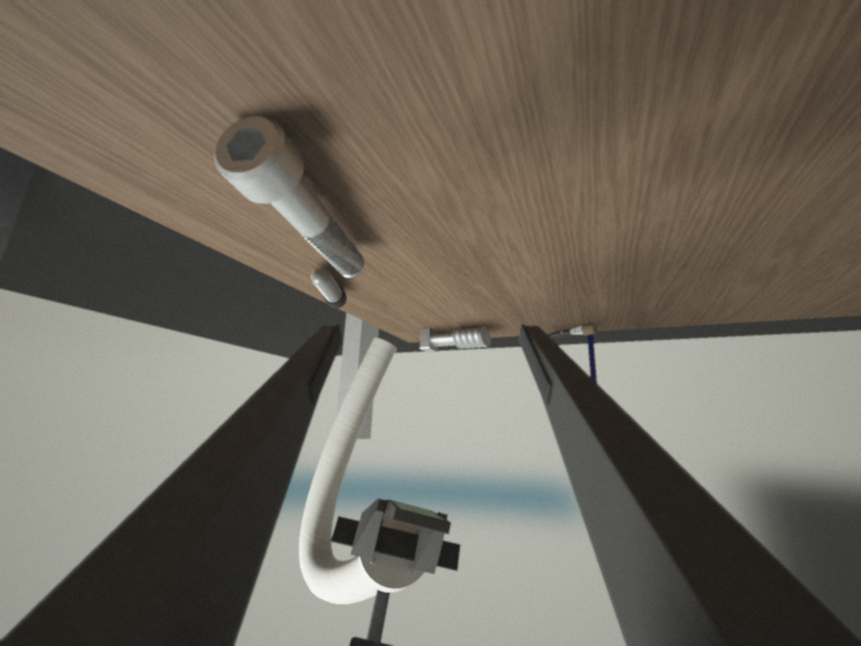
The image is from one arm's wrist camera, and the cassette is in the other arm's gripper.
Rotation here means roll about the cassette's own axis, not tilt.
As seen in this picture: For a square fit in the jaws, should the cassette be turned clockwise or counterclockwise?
counterclockwise
